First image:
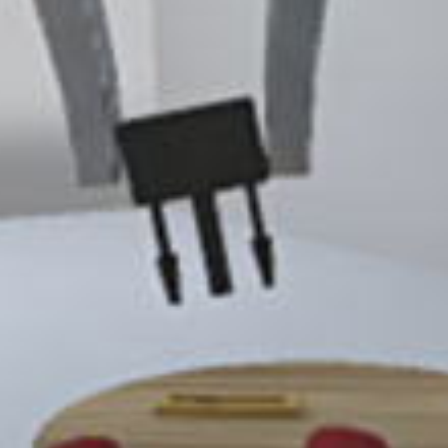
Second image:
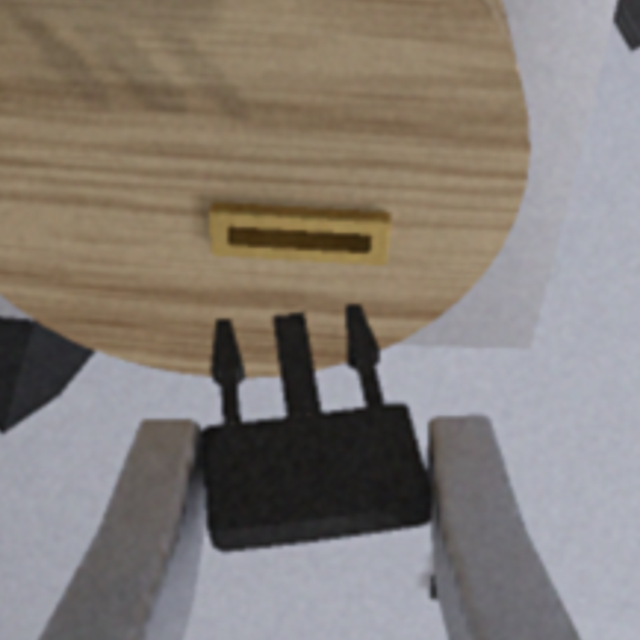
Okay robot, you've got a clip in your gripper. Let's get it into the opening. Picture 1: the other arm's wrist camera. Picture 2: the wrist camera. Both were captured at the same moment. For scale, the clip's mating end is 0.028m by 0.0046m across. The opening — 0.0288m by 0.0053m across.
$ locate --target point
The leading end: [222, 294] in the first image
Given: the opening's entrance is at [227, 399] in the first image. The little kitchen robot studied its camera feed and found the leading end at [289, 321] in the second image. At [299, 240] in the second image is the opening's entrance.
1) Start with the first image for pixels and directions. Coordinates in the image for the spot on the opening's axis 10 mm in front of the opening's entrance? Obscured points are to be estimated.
[226, 360]
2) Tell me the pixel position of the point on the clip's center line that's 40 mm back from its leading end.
[188, 127]
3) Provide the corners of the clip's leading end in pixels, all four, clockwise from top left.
[171, 301], [275, 282], [275, 287], [169, 306]
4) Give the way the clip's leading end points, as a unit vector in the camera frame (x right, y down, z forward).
[0.21, 0.96, 0.20]
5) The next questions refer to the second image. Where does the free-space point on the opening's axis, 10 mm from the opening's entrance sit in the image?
[296, 275]
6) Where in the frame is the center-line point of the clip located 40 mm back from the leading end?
[319, 505]
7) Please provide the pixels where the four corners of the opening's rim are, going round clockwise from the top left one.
[226, 225], [372, 234], [370, 254], [227, 245]
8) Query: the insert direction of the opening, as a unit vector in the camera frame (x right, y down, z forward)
[-0.03, -0.58, 0.82]
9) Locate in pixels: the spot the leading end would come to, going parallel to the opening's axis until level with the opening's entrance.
[297, 214]
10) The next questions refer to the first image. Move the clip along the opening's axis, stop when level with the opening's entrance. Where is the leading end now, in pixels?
[225, 407]
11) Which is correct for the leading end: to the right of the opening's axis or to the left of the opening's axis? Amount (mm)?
0 mm
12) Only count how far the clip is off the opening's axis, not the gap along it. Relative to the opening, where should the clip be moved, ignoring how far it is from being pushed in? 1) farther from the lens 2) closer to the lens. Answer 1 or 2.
1
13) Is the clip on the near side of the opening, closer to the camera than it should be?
Yes
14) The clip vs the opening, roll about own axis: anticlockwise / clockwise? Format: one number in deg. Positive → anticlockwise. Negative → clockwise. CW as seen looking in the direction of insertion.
5
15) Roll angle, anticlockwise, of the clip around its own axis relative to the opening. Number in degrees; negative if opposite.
5
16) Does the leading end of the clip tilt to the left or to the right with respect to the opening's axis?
Right
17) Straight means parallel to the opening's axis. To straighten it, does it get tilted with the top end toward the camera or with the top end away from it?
Top away
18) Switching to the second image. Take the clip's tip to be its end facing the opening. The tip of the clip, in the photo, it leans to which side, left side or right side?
left
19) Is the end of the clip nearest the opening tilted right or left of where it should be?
left
